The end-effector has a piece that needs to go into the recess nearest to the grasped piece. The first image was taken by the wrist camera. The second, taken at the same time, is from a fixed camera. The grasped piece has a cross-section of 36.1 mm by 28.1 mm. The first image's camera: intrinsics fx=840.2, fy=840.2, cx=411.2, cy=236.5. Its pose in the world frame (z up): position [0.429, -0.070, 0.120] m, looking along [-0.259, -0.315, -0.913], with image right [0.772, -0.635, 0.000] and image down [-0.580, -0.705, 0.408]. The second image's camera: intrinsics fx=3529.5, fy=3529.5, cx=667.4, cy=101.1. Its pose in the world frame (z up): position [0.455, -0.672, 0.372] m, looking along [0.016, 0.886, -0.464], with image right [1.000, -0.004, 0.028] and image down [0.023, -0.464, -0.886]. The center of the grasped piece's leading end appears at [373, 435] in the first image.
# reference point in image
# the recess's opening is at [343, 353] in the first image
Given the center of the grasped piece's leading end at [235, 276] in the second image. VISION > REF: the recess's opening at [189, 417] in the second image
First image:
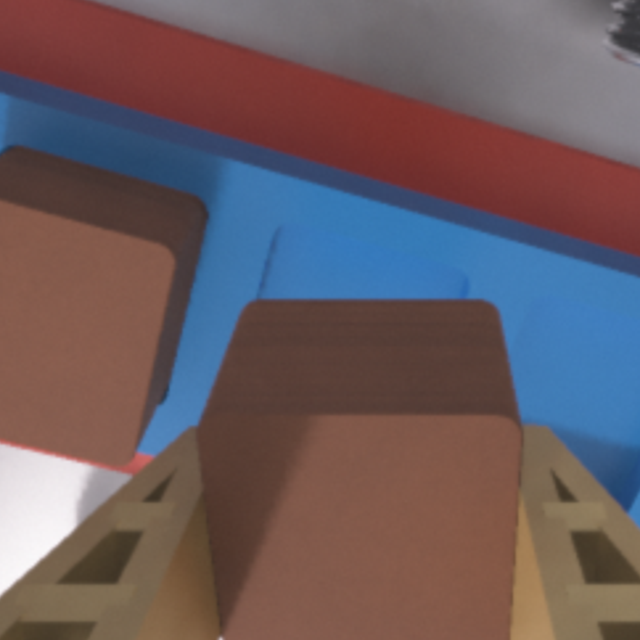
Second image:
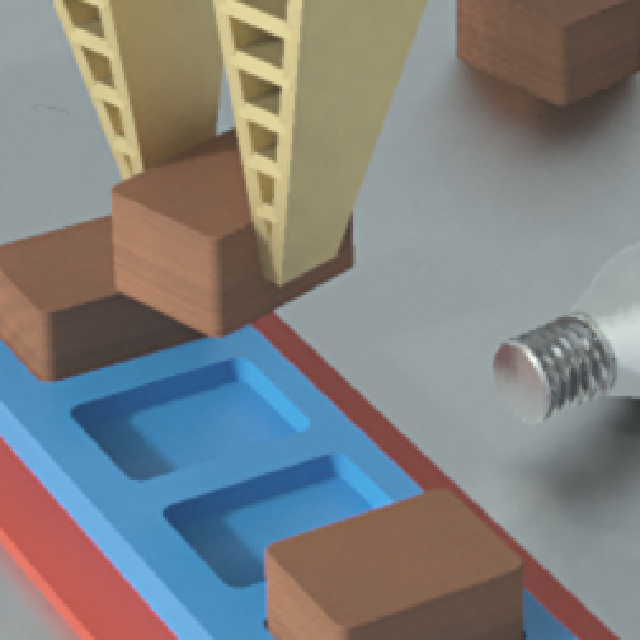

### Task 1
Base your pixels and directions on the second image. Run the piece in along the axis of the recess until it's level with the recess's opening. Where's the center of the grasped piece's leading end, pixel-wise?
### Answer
[240, 413]
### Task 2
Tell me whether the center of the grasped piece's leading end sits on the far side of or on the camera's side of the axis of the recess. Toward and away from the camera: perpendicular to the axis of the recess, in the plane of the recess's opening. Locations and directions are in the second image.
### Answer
far side
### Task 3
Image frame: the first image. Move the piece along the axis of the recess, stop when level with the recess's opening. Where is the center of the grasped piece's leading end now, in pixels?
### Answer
[381, 310]
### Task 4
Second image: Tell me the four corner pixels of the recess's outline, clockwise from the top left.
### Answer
[64, 408], [242, 354], [316, 426], [133, 484]
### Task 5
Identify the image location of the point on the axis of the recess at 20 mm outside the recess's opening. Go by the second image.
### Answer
[186, 325]
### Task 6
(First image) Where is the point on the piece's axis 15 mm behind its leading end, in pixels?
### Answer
[366, 530]
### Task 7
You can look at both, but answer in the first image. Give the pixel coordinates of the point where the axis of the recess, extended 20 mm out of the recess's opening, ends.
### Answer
[331, 435]
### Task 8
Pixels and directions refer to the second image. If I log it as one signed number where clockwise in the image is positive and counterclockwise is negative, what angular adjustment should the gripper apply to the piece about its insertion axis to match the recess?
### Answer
17°
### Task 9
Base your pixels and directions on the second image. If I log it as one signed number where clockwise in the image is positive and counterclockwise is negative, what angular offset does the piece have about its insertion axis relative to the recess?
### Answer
-17°
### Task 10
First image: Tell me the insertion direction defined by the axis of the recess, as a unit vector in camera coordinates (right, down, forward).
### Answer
[0.00, -0.41, 0.91]
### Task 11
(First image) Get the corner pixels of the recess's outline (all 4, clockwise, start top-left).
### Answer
[277, 217], [476, 273], [400, 471], [221, 426]
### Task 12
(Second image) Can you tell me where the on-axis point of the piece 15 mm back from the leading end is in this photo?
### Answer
[233, 204]
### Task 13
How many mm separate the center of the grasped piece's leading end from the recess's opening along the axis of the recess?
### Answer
29.7 mm
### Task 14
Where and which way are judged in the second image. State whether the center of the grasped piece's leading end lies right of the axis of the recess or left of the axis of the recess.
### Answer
right
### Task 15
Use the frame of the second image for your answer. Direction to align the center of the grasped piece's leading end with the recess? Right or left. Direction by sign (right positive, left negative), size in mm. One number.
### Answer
-9.4
